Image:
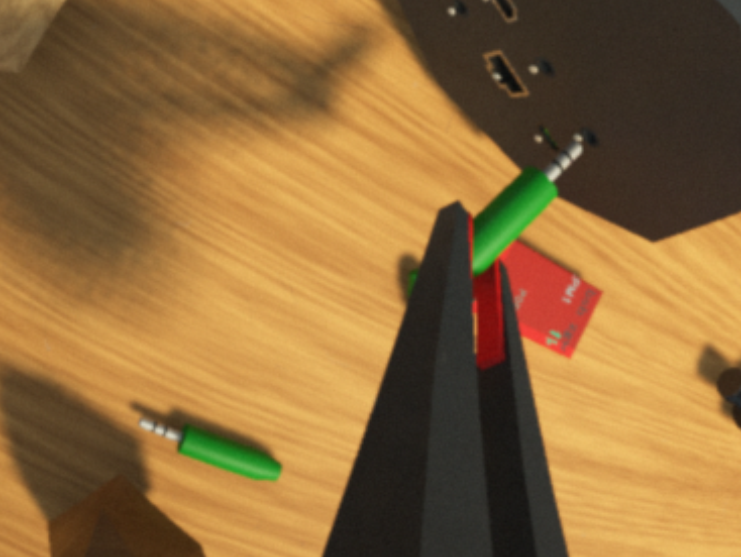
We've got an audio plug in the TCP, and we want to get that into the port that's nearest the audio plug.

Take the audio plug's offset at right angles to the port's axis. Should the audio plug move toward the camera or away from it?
toward
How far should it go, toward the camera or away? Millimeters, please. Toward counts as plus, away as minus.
+2.2 mm
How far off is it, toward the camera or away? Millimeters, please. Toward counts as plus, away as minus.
-2.2 mm
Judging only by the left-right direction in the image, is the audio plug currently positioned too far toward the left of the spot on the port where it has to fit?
Yes
